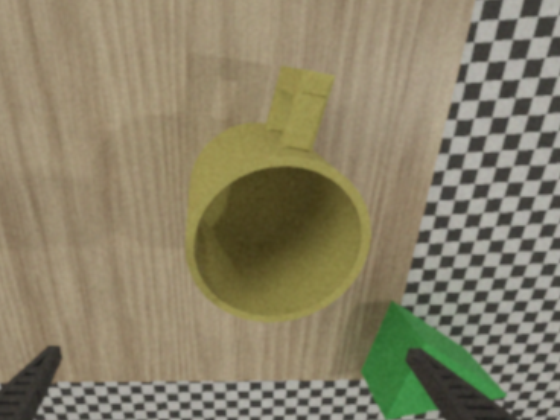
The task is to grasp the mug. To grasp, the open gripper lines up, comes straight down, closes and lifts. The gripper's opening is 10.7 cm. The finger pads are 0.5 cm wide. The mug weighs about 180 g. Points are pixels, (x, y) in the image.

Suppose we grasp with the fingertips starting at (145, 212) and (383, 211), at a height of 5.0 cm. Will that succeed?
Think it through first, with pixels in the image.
Way in: clear.
The fingers overlap it by 2.7 cm from their tips.
Width at the pads: 7.1 cm
Once gripped, the pads press on it about 10° from head-on.
Weight: about 180 g
Center of mass: (264, 197), 0.2 cm horizontally from the middle of where it's gripped
The pads can hold that.
Answer: Yes
